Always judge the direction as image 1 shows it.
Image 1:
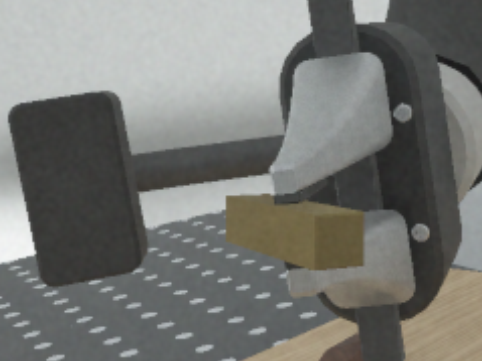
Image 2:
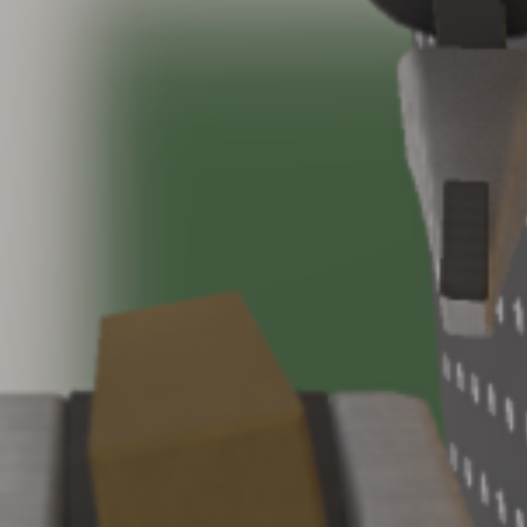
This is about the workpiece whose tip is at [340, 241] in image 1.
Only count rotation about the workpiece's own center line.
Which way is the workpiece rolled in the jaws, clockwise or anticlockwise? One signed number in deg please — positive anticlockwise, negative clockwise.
-10
